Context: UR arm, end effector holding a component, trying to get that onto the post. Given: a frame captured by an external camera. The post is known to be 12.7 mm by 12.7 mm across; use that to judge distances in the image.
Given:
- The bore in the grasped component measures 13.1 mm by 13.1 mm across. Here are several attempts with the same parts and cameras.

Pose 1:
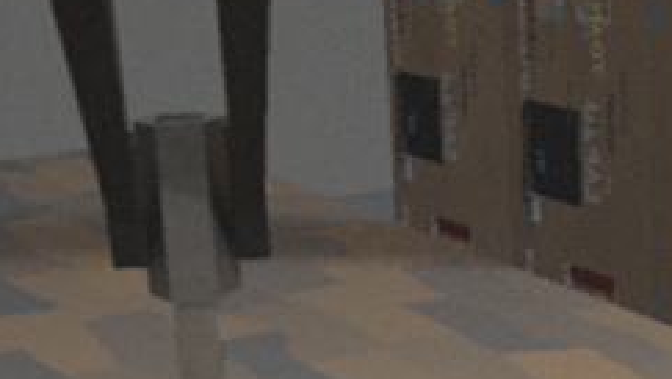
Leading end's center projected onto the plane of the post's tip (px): [196, 302]

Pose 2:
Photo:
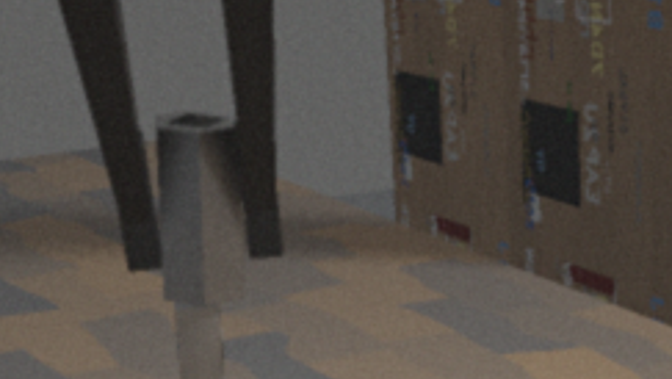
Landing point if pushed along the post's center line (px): [204, 302]

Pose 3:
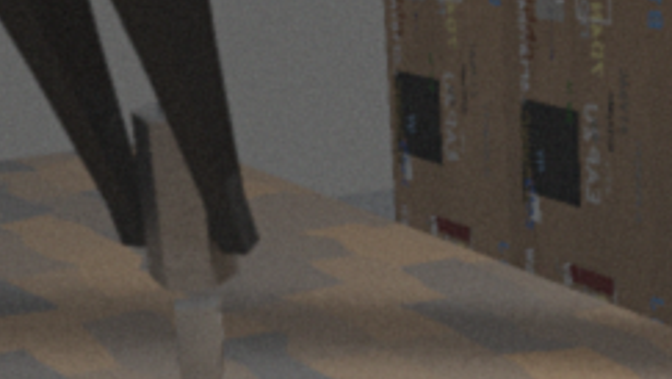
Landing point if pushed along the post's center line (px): [196, 297]
